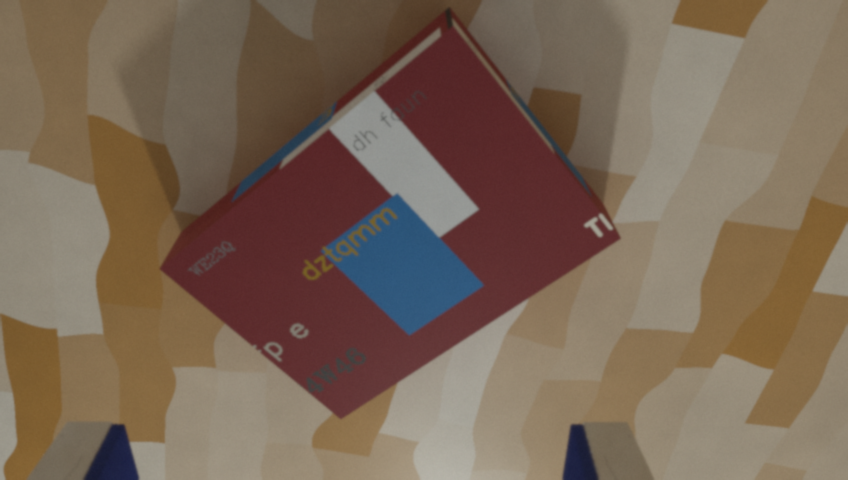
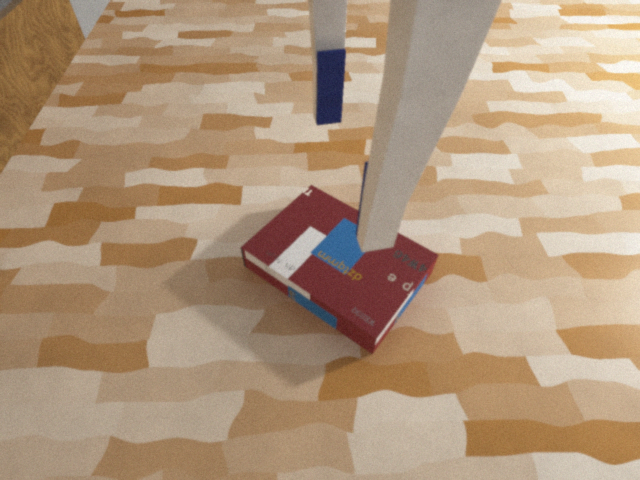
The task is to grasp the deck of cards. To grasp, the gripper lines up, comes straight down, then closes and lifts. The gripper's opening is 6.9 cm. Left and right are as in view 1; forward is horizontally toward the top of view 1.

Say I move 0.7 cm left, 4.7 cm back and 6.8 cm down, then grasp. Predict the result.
A finger catches its edge, and pushes it aside.
